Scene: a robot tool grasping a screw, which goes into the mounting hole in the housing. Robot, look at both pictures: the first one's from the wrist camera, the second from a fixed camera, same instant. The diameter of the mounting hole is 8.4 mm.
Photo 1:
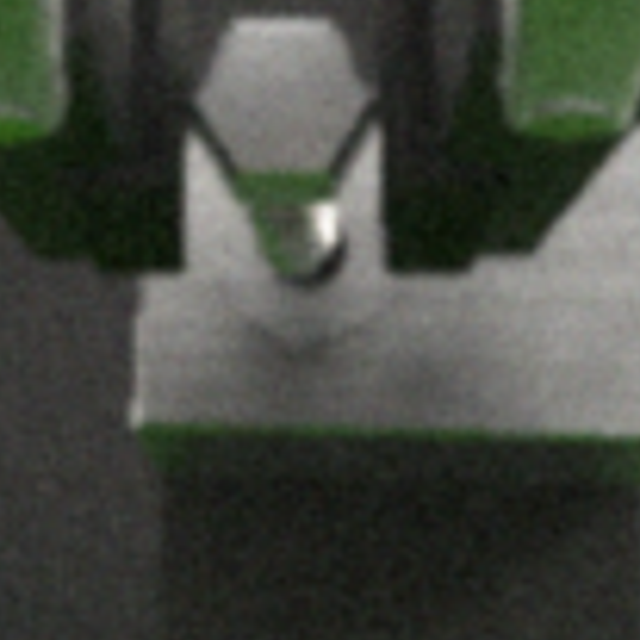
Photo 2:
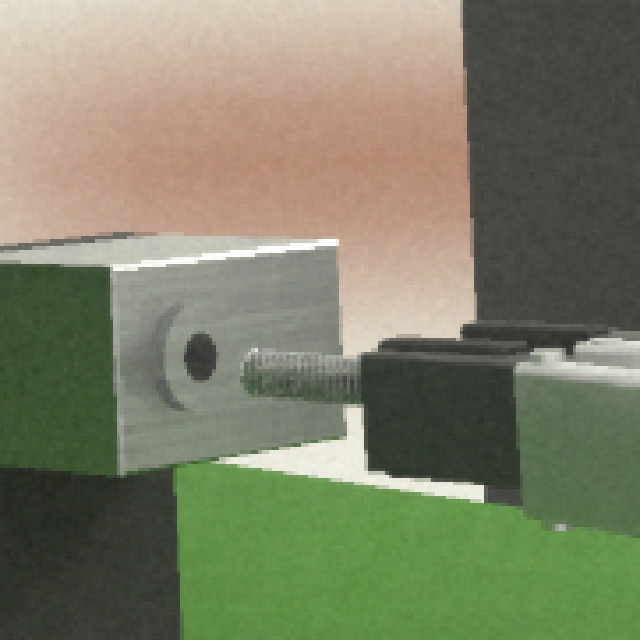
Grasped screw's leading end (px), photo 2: (254, 372)
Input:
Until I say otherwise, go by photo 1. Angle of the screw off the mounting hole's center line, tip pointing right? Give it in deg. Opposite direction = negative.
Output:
1
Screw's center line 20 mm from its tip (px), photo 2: (354, 381)
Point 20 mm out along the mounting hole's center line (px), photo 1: (308, 196)
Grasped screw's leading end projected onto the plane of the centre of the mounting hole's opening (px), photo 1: (291, 267)
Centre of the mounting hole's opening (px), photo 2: (200, 357)
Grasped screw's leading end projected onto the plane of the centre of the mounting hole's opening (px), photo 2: (195, 368)
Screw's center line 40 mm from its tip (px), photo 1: (282, 104)
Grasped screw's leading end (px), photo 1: (291, 236)
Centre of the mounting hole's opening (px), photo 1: (307, 250)
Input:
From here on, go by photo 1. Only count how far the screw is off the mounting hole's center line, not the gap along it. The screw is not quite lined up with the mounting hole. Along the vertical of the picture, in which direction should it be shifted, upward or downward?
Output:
Upward
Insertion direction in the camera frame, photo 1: [0.03, 0.11, 0.99]
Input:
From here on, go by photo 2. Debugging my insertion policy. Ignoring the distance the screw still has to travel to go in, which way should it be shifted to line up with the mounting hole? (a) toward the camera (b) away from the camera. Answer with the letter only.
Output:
b
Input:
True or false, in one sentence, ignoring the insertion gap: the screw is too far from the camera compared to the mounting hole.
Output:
False, it is not too far from the camera.
